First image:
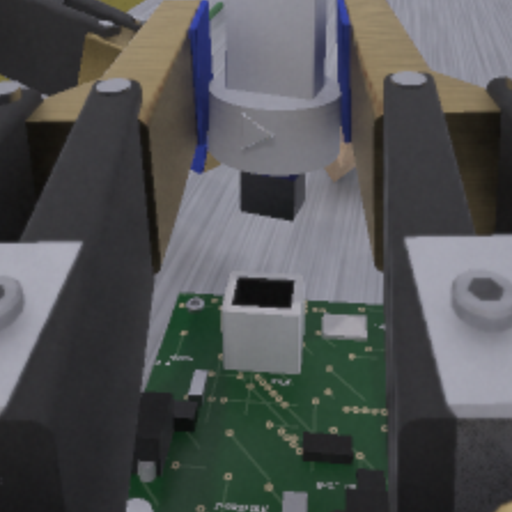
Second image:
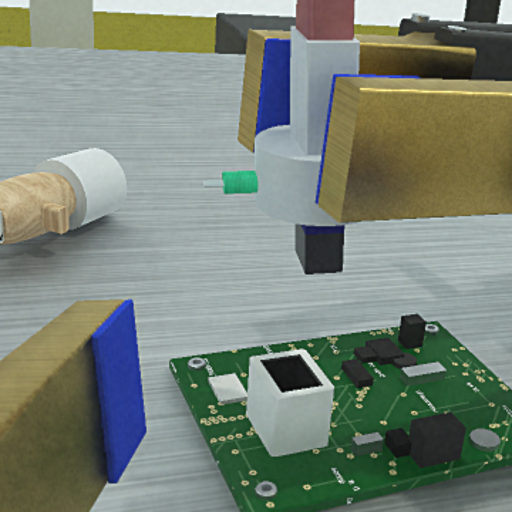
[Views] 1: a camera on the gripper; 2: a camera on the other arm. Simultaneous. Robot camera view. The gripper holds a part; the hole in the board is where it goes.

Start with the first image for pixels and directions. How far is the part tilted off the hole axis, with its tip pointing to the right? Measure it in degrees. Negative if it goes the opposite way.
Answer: -2

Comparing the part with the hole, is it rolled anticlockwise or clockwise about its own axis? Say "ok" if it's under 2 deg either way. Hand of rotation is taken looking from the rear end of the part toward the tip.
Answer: clockwise

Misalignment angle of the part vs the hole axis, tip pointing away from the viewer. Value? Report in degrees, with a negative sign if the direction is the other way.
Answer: -3

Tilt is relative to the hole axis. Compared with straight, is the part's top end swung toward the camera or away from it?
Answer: The top end is swung away from the camera.

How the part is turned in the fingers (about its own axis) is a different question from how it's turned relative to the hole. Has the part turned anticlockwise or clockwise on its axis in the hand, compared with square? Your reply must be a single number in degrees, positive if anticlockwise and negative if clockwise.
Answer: -17

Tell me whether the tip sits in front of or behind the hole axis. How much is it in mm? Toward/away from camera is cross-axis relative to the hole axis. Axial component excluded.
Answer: in front, 5.6 mm

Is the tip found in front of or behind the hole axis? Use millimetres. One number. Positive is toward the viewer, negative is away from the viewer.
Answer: 5.6
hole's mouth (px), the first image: (263, 292)
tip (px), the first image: (272, 207)
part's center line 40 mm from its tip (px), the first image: (276, 20)
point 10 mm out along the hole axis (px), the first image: (263, 252)
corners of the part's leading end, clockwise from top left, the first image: (253, 195), (303, 204), (292, 221), (241, 211)
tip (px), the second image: (318, 262)
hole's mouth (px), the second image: (291, 372)
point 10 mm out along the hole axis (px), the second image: (294, 332)
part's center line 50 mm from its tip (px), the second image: (324, 16)
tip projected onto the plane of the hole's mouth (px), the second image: (308, 362)
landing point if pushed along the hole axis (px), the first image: (274, 309)
